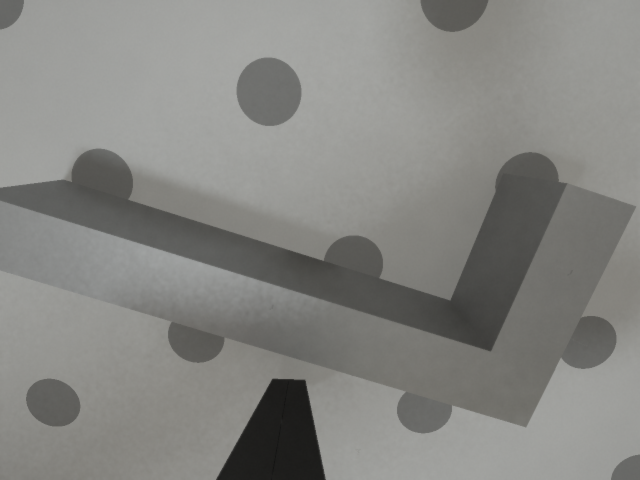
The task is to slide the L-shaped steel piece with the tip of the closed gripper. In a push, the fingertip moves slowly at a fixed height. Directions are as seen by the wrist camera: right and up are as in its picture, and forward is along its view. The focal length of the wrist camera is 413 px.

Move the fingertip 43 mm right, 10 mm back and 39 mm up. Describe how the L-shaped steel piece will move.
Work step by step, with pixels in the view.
The push goes from [289, 390] to [431, 272].
In the view, it goes mostly right.
The center of mass is at [329, 285]. Projected to the push's height, it's at [329, 274].
The push's line passes below the center of mass.
Pushing right, below the center of mass, turns it counterclockwise.
Answer: It slides, and turns counterclockwise by about 20° (seen from above).
